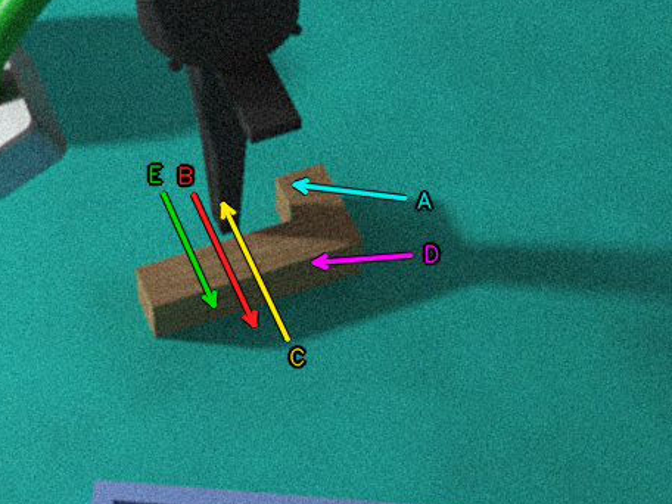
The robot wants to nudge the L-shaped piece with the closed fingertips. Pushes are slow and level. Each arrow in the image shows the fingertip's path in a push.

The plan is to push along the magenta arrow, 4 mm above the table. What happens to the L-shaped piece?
It slides along with almost no turn.
